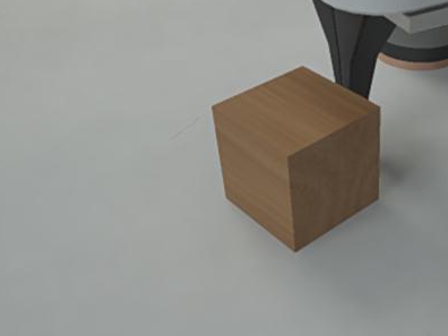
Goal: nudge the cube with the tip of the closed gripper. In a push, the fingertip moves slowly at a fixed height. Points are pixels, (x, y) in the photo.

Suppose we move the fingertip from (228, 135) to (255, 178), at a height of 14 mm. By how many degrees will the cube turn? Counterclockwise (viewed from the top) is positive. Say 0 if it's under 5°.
33
